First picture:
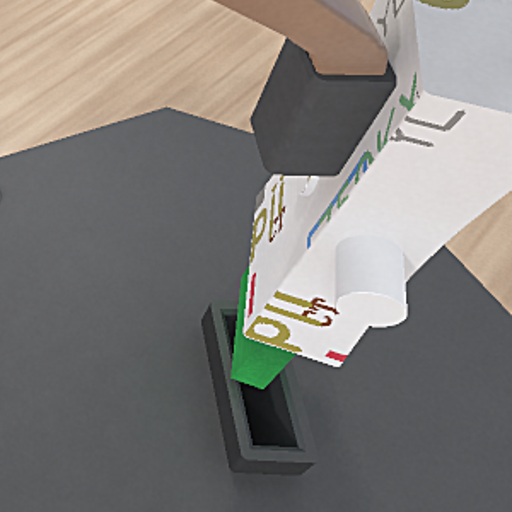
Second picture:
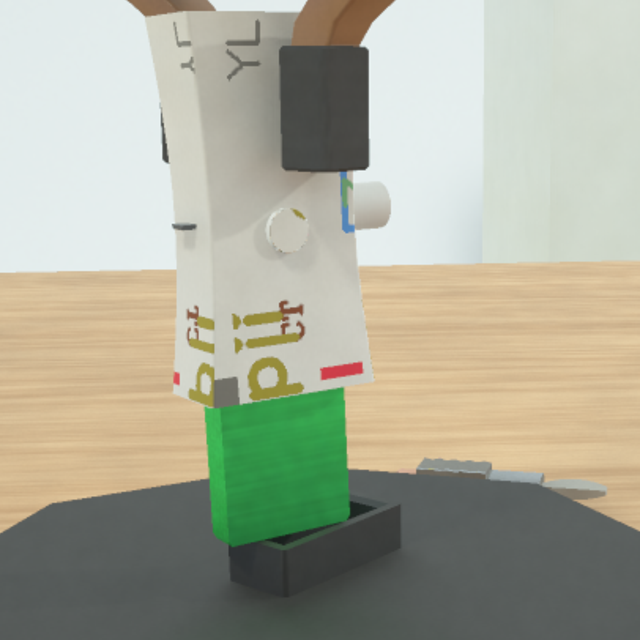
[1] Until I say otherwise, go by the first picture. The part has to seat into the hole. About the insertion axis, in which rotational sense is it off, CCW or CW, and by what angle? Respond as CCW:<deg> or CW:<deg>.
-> CW:18
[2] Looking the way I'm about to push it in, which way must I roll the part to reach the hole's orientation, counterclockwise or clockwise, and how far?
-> Counterclockwise, 18°.
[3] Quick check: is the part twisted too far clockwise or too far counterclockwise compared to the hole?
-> clockwise
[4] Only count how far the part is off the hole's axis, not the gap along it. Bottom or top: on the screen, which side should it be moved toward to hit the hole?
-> bottom
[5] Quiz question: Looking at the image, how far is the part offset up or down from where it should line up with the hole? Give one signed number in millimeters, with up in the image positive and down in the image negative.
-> +8.5 mm
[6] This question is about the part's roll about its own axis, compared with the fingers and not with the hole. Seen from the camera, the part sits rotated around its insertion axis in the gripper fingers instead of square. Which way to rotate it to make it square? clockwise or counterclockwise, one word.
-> counterclockwise
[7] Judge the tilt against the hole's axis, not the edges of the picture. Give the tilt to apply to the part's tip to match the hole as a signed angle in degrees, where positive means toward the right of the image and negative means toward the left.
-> +2°
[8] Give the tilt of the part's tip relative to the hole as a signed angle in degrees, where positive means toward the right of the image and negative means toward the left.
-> -2°
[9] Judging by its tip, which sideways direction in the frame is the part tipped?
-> Left
